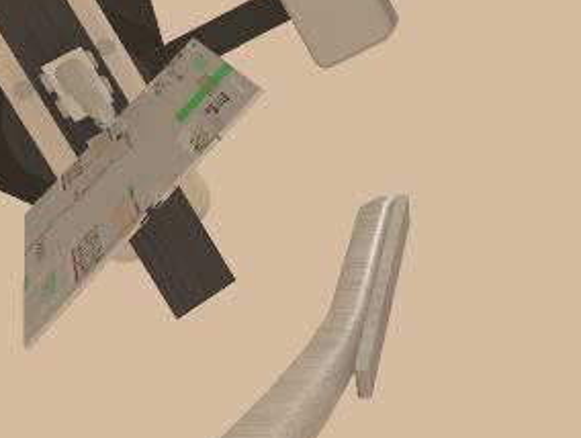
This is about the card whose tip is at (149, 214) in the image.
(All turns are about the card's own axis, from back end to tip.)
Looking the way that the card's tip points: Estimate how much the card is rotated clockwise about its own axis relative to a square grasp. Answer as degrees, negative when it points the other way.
19
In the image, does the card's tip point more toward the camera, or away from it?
toward
